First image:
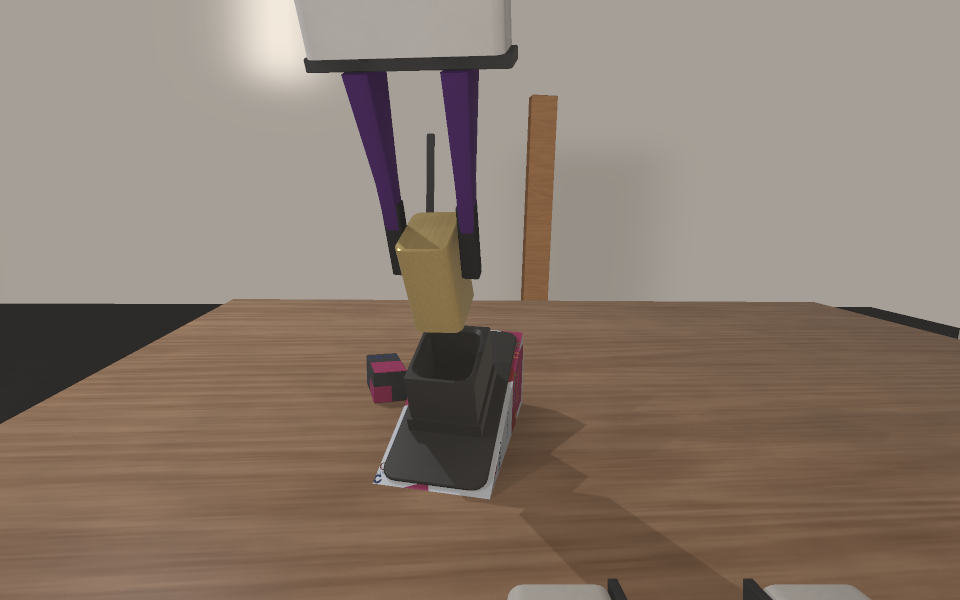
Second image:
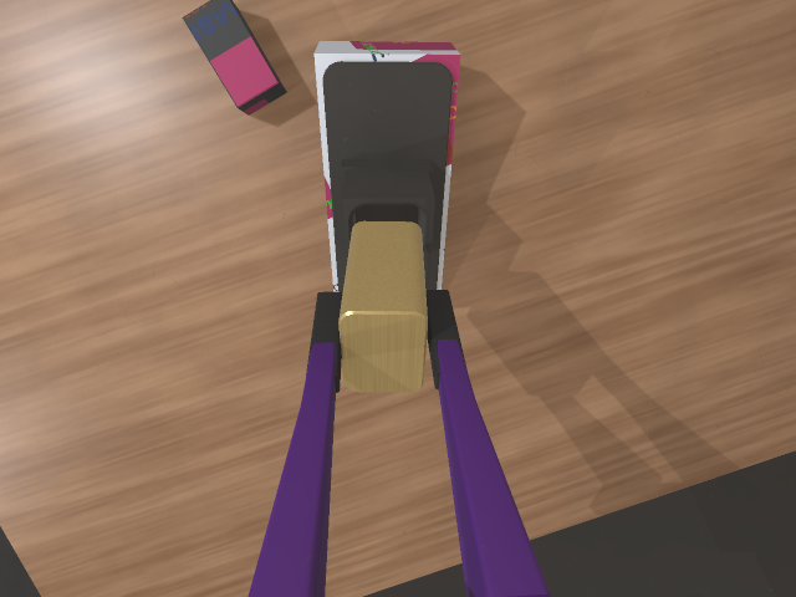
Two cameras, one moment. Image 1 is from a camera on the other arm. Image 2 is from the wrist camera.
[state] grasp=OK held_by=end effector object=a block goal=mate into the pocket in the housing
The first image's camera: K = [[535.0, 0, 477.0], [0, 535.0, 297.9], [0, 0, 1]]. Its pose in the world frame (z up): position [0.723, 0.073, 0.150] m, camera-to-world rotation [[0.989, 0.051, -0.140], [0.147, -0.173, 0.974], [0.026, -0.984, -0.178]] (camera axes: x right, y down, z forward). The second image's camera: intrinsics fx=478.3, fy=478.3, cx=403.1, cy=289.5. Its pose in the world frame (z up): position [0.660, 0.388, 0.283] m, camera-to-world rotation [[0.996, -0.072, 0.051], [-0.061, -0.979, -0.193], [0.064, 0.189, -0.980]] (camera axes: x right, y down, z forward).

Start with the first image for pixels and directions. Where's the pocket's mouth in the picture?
(449, 351)

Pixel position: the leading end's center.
(445, 311)

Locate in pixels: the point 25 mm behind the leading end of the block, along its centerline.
(438, 275)

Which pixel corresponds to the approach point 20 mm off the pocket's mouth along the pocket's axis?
(445, 324)

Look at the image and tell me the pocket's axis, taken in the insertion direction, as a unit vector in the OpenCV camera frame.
[0.06, 0.82, 0.57]

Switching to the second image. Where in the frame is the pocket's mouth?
(389, 248)

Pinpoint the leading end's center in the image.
(386, 260)

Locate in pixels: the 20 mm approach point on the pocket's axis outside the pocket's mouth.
(390, 273)

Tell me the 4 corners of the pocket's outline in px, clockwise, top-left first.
(352, 206), (425, 206), (421, 284), (356, 286)

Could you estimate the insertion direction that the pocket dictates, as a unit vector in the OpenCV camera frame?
[-0.06, -0.59, 0.80]

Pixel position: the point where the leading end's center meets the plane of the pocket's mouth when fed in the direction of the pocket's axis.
(385, 232)

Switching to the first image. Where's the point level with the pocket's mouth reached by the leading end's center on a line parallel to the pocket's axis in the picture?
(449, 342)

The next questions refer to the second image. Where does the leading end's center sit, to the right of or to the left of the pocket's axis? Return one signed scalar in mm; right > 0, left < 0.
-1.3

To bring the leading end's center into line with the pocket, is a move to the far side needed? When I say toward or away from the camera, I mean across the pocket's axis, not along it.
Yes

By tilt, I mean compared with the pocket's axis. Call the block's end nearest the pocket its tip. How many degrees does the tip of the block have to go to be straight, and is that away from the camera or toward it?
3°, away from the camera

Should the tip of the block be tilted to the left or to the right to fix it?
The tip should be tilted to the left.

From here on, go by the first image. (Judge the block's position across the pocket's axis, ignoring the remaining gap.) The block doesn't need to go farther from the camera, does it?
No, it doesn't.

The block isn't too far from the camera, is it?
Yes, it is.
